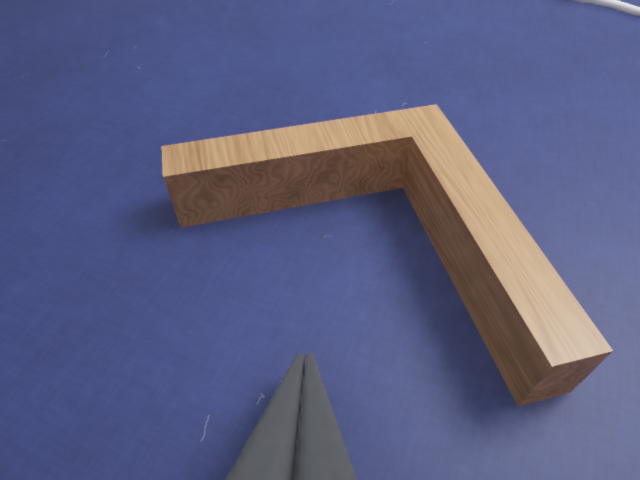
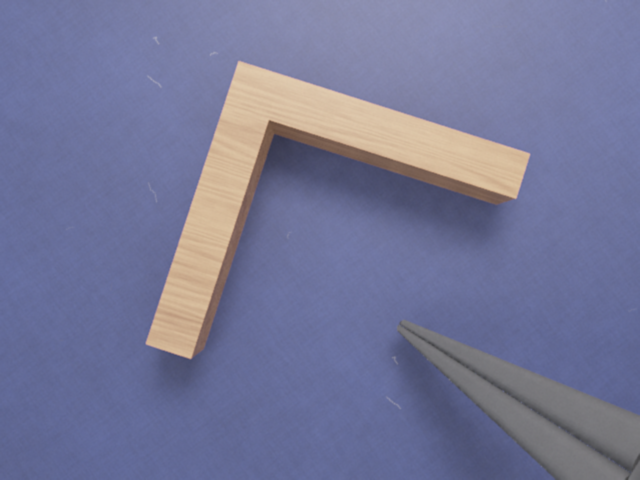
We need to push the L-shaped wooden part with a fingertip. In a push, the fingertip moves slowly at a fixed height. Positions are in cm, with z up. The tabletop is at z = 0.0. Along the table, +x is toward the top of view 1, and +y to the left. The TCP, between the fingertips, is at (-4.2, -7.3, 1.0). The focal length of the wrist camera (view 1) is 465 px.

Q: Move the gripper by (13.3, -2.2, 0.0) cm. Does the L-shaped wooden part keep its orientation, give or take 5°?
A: No
